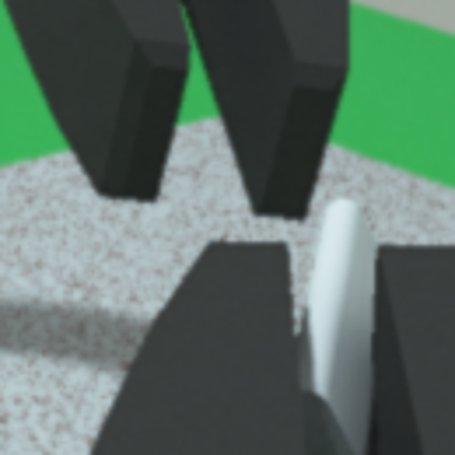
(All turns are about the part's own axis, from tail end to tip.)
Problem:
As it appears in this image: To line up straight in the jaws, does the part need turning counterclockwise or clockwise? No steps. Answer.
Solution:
clockwise
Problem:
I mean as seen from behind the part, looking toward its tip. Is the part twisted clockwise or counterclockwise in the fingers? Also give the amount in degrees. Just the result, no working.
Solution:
28° counterclockwise
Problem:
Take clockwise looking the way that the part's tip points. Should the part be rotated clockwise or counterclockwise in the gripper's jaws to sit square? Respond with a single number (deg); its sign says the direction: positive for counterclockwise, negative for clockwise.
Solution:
-28
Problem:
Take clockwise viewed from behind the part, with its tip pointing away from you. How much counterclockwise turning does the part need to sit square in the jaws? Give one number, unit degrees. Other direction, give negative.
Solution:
-28
